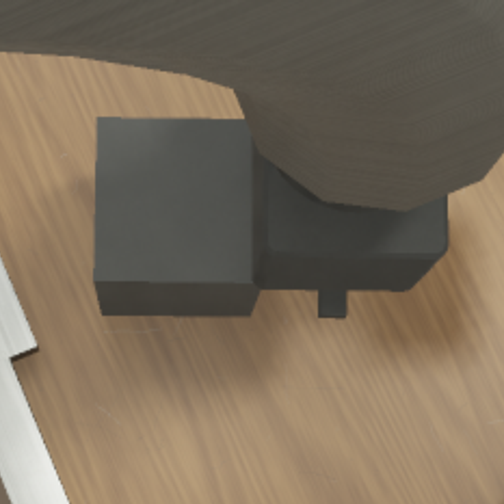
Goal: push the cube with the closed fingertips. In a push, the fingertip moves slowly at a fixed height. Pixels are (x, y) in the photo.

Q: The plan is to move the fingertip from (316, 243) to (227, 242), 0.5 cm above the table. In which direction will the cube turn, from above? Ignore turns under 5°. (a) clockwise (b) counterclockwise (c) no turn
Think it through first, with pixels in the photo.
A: In the photo, it goes mostly left.
The center of mass is at (177, 223). Projected to the push's height, it's at (176, 240).
The push's line passes through the center of mass.
Pushing left, through the center of mass, slides it with almost no turn.
Answer: c
